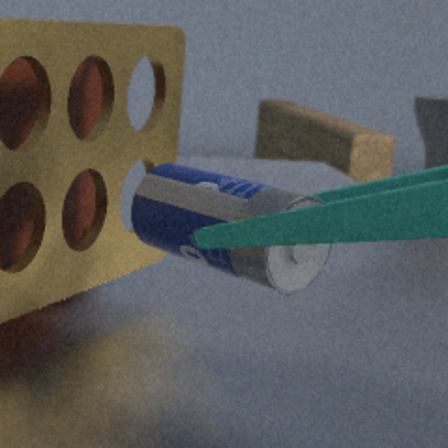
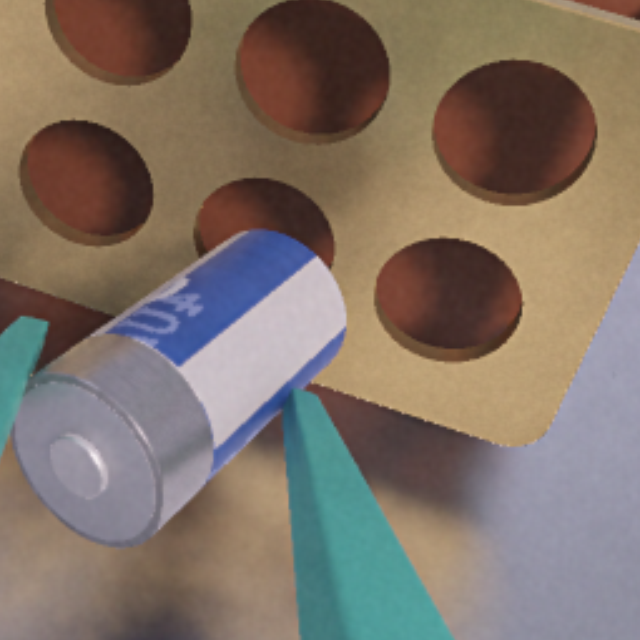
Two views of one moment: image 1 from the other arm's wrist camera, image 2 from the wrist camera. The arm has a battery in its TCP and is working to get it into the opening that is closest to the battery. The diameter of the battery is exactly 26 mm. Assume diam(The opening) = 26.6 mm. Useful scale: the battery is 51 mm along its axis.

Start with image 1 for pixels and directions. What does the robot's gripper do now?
Swing the battery's tail end 6° toward the top of the picture and 19° further from the camera, pivoting on its leading end. Shift the battery 5.7 mm toward the bottom of the picture and 5.1 mm nearer to the camera. Then push it straight in.
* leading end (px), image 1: (163, 205)
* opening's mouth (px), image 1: (85, 210)
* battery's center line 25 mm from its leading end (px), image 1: (225, 223)
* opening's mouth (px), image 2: (263, 242)
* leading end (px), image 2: (276, 302)
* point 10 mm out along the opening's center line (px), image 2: (251, 270)
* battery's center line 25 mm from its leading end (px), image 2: (190, 373)
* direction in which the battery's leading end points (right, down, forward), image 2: [0.54, -0.34, 0.77]
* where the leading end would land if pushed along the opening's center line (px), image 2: (301, 233)
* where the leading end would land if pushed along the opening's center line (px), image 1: (96, 194)

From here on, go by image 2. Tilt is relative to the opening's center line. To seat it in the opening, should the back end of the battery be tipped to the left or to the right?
right

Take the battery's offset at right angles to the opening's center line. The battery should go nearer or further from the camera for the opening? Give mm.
Further, 4.8 mm.
